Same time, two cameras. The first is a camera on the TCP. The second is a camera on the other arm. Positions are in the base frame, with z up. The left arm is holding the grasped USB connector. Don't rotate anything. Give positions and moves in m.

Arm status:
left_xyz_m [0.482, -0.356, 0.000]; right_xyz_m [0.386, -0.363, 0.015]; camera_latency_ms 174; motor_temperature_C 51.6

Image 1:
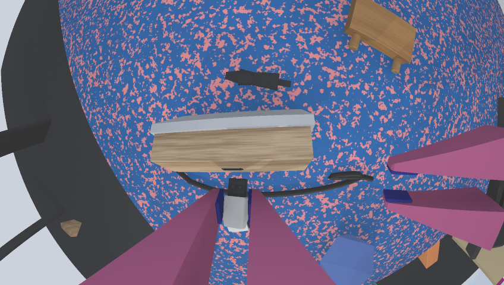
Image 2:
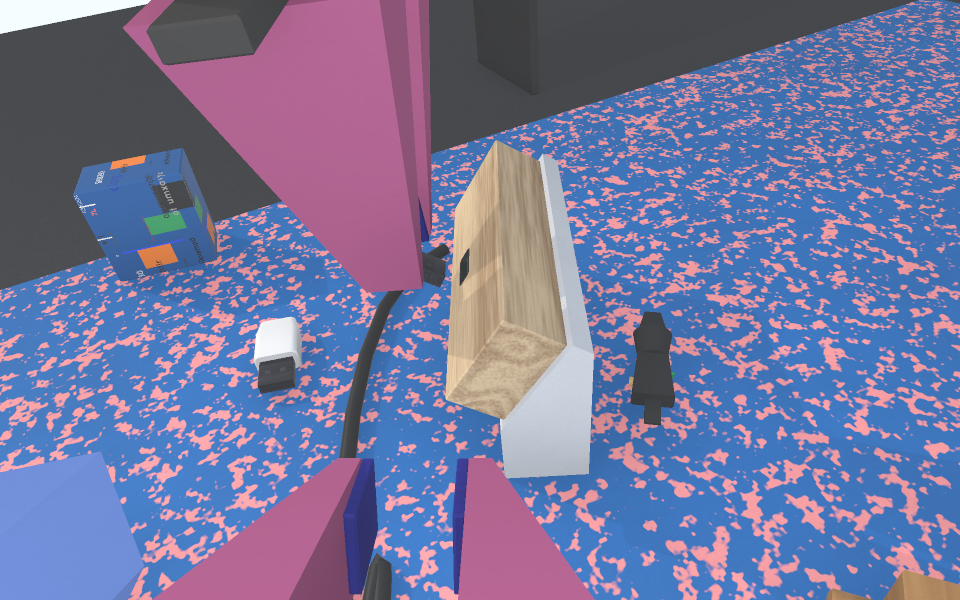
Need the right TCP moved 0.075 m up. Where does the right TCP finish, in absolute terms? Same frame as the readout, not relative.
[0.386, -0.363, 0.090]
